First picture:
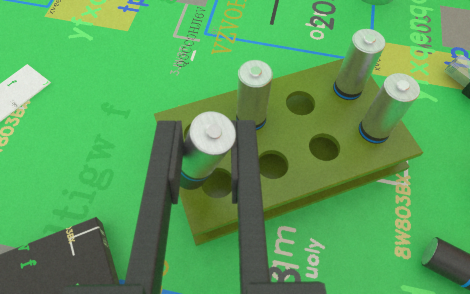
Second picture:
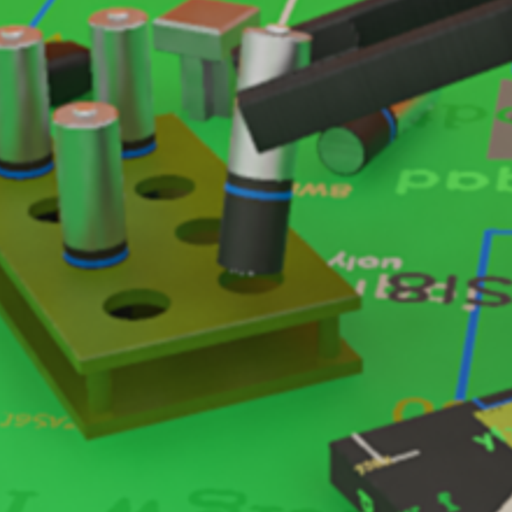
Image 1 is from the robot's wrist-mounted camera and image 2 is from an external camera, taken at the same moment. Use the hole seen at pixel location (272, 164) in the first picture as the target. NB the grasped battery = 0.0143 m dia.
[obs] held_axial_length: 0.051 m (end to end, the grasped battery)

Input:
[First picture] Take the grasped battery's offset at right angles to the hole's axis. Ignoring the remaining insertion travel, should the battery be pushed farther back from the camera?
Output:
Yes.
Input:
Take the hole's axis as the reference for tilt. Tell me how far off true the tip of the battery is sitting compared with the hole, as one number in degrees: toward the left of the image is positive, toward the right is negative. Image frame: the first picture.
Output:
14°
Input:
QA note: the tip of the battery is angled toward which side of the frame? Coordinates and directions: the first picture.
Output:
Left
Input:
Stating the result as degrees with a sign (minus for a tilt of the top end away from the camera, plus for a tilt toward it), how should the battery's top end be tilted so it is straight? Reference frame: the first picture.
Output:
-9°
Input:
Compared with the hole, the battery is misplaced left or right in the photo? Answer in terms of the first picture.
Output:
Left
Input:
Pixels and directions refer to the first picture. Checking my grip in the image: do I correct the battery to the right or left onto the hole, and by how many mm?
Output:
Right, 36 mm
